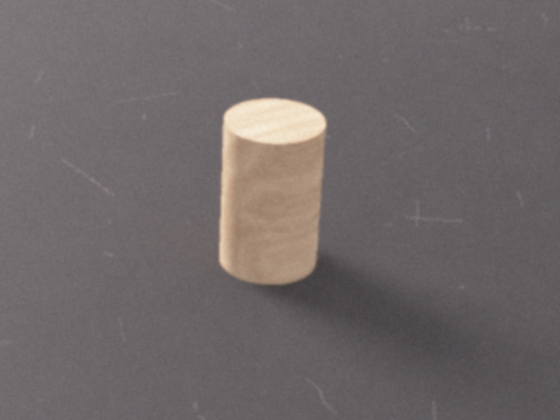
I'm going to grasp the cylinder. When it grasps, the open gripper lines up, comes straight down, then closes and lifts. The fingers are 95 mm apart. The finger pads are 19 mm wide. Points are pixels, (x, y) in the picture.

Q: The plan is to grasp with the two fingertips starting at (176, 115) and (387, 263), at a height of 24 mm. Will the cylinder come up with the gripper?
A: Yes.
